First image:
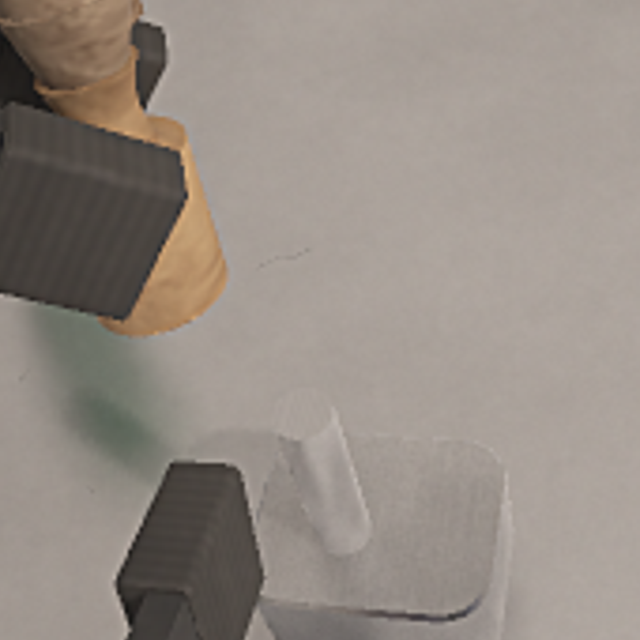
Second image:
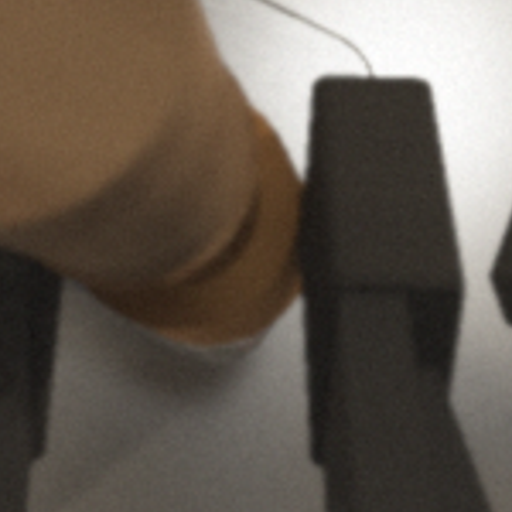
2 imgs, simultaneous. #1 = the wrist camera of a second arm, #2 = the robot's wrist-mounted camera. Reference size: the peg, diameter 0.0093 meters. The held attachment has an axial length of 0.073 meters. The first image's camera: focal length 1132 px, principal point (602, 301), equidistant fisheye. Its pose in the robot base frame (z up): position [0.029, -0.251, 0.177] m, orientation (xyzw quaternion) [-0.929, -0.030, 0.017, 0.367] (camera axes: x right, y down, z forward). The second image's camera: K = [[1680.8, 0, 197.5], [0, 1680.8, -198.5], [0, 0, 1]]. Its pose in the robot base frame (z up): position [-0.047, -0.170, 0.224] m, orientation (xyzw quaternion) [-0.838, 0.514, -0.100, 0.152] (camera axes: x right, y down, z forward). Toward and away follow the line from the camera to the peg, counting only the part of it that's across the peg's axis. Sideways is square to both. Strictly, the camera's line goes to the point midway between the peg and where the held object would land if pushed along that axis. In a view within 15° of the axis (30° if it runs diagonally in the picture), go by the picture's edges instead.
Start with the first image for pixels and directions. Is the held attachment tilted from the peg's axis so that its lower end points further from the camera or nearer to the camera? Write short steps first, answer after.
If it were straight, the held attachment would be seen about 48° from end-on
It's seen about 56° from end-on
Its back end leans 56 - 48 = 8° further from the camera, so its lower end points nearer to the camera
Answer: Nearer
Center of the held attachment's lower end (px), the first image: (161, 291)
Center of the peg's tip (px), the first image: (302, 413)
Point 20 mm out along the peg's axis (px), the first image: (270, 317)
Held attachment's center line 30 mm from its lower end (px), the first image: (87, 73)
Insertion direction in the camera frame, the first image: [0.01, 0.68, 0.73]
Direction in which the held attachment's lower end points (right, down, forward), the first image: [0.06, 0.77, 0.63]
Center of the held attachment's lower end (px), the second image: (210, 234)
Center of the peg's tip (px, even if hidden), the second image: (201, 149)
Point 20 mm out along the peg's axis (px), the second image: (204, 112)
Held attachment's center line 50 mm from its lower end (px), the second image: (96, 123)
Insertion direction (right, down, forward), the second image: [-0.01, 0.36, 0.93]
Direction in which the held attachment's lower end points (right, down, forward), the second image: [0.13, 0.36, 0.92]
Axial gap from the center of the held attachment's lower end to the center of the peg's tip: 30.2 mm
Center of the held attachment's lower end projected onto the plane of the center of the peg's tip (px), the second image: (204, 270)
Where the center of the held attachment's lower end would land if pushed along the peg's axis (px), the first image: (223, 439)
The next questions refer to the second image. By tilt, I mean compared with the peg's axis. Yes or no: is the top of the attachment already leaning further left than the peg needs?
yes
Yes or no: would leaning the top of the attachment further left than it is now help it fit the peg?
no
